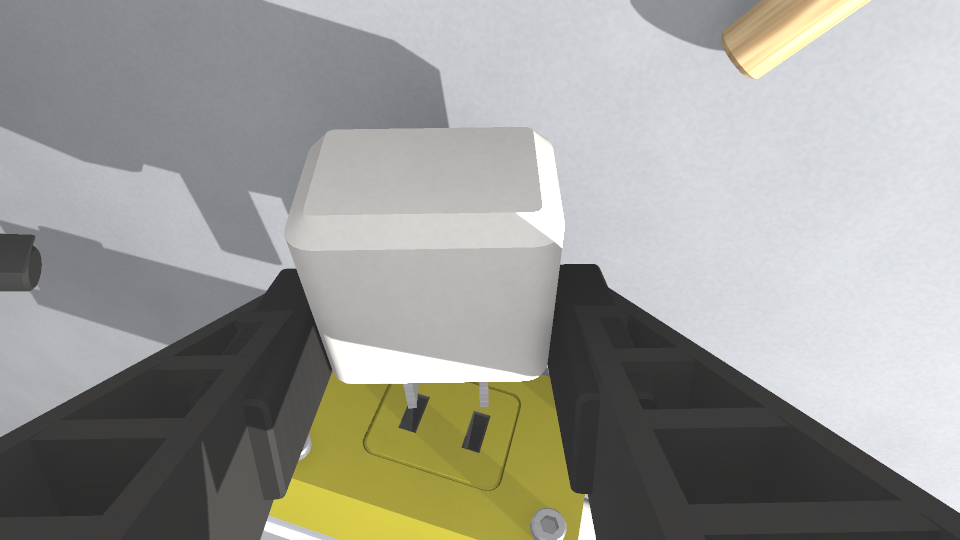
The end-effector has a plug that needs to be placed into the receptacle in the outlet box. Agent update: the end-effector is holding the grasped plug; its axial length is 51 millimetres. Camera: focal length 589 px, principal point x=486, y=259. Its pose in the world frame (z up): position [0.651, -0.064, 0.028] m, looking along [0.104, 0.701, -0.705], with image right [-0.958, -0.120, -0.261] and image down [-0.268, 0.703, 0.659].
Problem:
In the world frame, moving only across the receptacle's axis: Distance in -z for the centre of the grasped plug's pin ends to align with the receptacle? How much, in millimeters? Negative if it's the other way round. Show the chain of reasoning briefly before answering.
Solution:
Move right ≈ 0.1 mm, along [-0.98, 0.00, -0.19]
Move away from the camera ≈ 0.4 mm, along [0.19, 0.00, -0.98]
z: 0.1 × -0.19 + 0.4 × -0.98 = -0.4 mm
=> 0.4
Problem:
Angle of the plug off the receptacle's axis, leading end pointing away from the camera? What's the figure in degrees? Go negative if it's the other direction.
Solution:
2
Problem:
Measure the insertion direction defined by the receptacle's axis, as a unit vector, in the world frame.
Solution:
[0.00, 1.00, 0.00]
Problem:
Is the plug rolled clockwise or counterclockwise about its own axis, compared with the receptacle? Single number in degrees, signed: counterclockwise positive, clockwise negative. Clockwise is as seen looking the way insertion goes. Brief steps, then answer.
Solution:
Across its leading end, its midline runs from x=409, y=393 to x=488, y=392
Matched to the receptacle, that would run from x=412, y=384 to x=486, y=402
So it's rolled about 16° counterclockwise
=> 16
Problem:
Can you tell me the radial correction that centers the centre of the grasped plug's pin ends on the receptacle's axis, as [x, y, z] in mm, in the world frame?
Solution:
[0.0, 0.0, -0.4]
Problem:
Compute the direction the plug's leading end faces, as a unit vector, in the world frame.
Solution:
[-0.11, 0.99, -0.07]
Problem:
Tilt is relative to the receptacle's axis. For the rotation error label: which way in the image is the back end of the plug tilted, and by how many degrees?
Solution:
Left, 7°
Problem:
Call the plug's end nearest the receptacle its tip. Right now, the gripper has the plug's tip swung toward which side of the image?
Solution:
Right
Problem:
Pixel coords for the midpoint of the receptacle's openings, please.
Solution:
x=445, y=421
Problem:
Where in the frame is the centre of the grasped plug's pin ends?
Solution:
x=448, y=393
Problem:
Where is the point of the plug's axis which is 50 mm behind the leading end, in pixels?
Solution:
x=427, y=175
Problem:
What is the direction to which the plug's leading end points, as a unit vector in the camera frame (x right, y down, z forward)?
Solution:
[0.01, 0.68, 0.73]
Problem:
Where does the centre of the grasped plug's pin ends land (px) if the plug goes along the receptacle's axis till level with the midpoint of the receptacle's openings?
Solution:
x=444, y=423
